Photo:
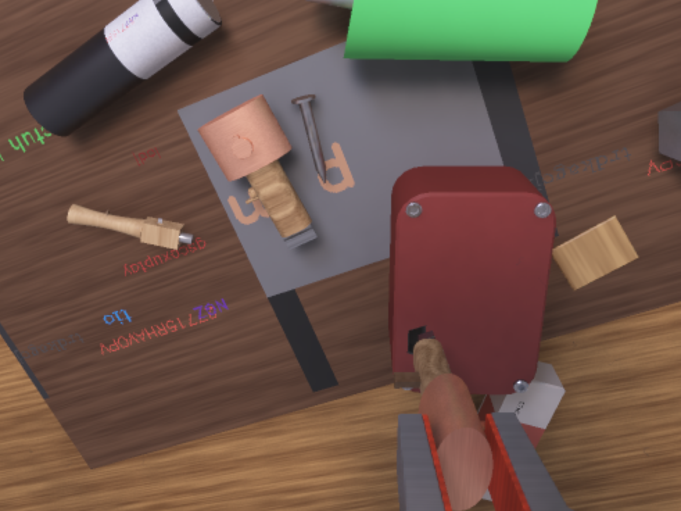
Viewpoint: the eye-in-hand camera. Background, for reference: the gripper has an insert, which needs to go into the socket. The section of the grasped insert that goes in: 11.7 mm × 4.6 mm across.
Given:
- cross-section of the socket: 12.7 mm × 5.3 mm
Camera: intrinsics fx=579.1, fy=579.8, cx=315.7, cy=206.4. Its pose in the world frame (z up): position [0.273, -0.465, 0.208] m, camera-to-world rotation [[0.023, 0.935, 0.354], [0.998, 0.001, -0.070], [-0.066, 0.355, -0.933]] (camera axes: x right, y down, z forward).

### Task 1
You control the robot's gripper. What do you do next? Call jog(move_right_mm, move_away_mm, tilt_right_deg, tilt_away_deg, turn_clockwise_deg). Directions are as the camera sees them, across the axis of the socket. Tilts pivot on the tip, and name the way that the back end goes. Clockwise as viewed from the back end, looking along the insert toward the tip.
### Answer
jog(-2.5, 6.3, -4, 0, 0)
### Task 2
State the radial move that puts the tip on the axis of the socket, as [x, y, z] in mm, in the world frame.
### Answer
[6.6, -1.3, 0.0]
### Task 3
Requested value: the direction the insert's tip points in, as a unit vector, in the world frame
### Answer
[0.01, -0.06, -1.00]
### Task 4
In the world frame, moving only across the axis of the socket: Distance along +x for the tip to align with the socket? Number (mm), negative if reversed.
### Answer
6.6
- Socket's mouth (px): x=416, y=342
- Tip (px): x=424, y=345
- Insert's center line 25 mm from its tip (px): x=439, y=393
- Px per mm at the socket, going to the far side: 2.4
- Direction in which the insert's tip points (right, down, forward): [0.00, -0.35, 0.94]
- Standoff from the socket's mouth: 11.6 mm
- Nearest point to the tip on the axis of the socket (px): x=419, y=361
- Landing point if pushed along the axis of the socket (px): x=420, y=326
